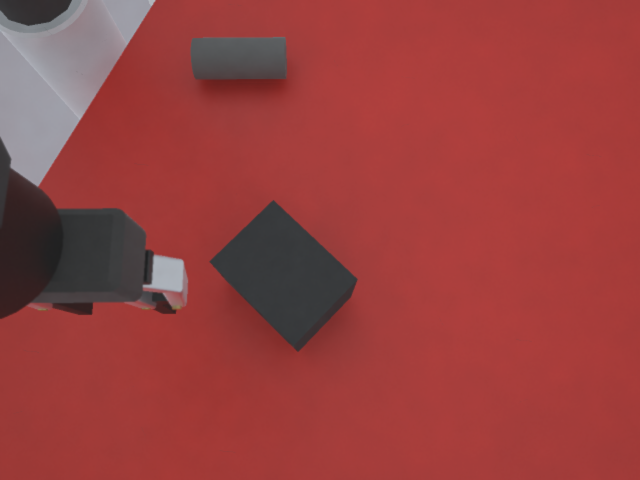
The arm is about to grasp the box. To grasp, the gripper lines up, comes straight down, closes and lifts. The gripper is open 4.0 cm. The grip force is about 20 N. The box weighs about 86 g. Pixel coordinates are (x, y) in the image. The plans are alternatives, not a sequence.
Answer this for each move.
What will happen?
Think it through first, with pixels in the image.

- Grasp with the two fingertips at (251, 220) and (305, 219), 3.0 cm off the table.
Way in: clear.
The fingers overlap it by 4.7 cm from their tips.
They meet a corner or a slope.
That's too steep for friction to hold.
Answer: It slips out as the fingers close.

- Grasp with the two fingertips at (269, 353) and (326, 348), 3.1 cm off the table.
Way in: clear.
The fingers overlap it by 4.6 cm from their tips.
They meet a corner or a slope.
That's too steep for friction to hold.
Answer: It slips out as the fingers close.
